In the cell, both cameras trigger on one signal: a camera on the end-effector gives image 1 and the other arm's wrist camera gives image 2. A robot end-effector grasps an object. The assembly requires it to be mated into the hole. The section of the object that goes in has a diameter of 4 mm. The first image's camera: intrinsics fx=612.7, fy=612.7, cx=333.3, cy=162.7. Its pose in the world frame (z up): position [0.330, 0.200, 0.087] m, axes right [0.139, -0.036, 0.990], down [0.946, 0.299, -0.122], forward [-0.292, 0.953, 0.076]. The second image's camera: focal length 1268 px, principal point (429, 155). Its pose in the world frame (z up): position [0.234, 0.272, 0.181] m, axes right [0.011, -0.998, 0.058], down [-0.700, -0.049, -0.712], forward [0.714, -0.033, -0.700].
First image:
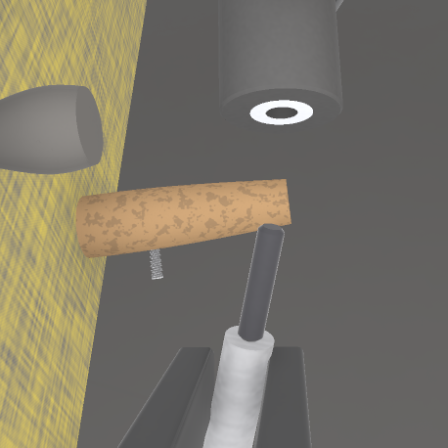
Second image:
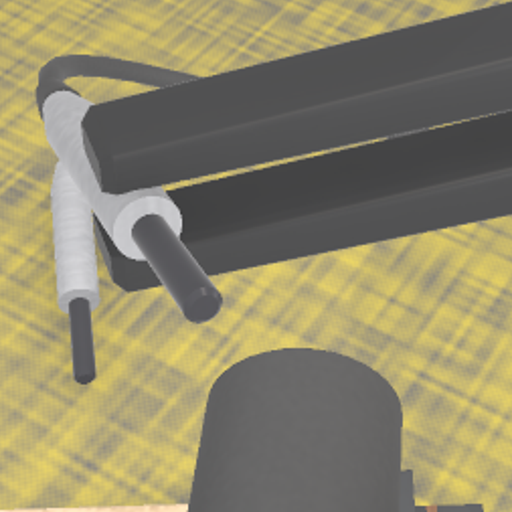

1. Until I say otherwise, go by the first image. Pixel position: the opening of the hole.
(281, 112)

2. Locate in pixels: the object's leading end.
(272, 226)

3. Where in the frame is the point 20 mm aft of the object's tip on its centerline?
(247, 349)

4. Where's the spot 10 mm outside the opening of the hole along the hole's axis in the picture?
(284, 182)

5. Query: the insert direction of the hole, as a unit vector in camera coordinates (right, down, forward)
[-0.06, -0.95, 0.30]

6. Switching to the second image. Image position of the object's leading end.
(204, 308)

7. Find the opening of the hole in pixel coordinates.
(305, 409)

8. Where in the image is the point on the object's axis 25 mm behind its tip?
(128, 201)

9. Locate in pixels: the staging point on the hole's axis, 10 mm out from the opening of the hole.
(313, 323)

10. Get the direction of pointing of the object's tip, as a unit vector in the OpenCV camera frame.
[0.48, 0.38, -0.79]

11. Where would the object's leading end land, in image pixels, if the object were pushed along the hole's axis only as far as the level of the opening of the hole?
(183, 421)

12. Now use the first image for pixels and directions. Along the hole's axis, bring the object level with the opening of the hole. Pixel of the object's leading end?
(269, 139)

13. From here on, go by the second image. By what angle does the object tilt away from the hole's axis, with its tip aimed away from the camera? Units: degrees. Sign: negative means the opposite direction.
-20

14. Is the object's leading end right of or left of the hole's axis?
left

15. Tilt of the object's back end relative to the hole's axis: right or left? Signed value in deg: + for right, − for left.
-26

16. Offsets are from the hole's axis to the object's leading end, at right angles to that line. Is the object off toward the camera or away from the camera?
away from the camera

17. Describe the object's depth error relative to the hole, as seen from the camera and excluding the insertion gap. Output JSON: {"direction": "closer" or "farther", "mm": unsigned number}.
{"direction": "farther", "mm": 3.8}

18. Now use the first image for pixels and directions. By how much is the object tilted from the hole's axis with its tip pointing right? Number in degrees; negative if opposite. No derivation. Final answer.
13

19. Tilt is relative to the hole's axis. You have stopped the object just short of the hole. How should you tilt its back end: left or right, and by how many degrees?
Right, 13°

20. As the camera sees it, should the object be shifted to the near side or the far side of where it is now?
the near side
